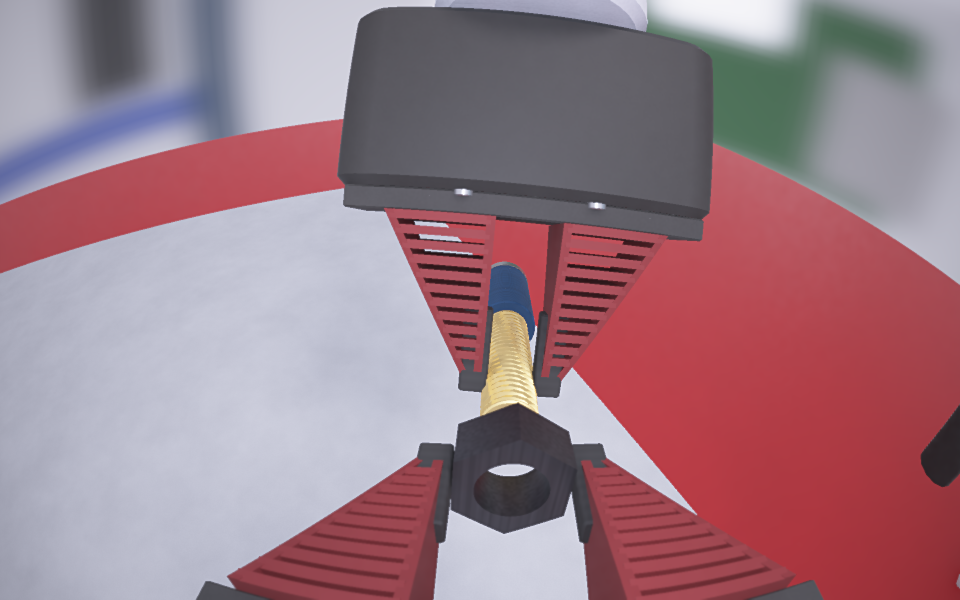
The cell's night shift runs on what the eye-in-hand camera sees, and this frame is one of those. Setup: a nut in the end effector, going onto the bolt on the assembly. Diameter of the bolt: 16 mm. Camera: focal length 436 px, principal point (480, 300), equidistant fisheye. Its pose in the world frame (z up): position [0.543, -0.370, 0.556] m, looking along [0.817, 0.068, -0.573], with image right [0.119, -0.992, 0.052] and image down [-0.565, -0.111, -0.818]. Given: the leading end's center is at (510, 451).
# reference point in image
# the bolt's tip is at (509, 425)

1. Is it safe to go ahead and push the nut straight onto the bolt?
Yes. It's lined up and straight, so push it straight on.

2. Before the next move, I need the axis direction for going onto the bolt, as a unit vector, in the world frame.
[0.97, 0.07, -0.23]

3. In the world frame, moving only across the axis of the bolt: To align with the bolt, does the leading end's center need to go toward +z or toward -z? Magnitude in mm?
0 mm

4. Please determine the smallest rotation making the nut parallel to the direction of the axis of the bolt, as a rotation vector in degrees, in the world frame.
[0, -1, 0]

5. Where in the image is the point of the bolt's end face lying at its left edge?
(481, 426)

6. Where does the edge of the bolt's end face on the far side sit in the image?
(510, 446)

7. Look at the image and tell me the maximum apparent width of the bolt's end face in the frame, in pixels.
56 px

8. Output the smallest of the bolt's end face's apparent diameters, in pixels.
43 px

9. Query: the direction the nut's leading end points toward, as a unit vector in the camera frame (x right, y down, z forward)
[0.03, -0.35, 0.94]

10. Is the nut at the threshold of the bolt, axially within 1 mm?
No

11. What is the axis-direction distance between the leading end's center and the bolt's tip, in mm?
10 mm

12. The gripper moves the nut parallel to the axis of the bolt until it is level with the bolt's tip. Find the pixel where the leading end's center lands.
(509, 425)

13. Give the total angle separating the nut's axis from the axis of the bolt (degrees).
1°
